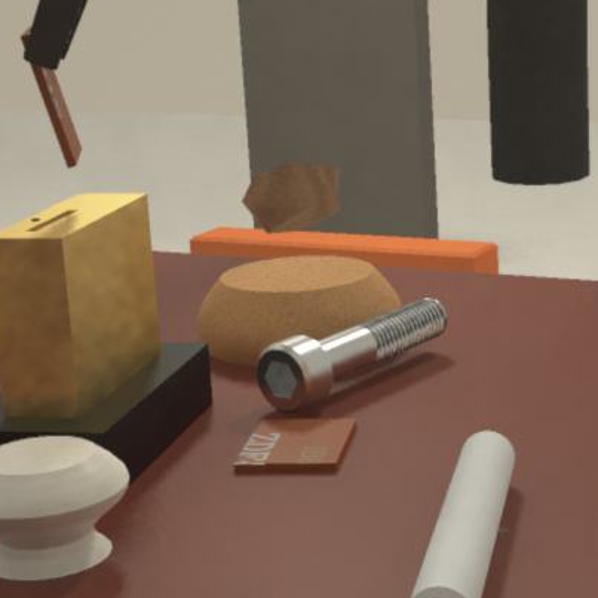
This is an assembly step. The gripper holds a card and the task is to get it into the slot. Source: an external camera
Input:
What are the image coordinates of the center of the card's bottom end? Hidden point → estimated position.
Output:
(75, 158)
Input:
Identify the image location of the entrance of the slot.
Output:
(52, 220)
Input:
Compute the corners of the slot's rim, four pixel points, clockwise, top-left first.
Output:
(23, 231), (67, 210), (78, 210), (35, 231)
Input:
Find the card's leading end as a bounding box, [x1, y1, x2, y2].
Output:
[67, 149, 82, 168]
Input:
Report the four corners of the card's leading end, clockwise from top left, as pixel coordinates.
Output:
(74, 151), (82, 149), (76, 166), (67, 168)
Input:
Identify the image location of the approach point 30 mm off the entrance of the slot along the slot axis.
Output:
(39, 92)
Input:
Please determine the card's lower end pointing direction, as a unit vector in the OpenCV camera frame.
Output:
[0.28, 0.92, 0.27]
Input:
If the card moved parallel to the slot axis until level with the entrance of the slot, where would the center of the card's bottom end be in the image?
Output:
(80, 209)
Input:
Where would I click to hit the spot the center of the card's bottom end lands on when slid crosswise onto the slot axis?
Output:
(46, 168)
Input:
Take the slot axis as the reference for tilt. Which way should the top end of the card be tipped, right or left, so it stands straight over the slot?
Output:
It should be tipped right.
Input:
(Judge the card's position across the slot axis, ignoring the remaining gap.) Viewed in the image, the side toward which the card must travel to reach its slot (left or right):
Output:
Left
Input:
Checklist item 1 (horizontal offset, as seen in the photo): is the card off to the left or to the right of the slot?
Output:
Right
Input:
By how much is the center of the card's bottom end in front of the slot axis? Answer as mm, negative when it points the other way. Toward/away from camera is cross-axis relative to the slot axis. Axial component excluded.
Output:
-11.0
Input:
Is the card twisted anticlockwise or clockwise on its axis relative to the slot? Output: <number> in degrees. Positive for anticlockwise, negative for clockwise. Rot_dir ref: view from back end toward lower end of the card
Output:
20
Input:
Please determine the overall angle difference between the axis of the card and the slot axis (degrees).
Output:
14°
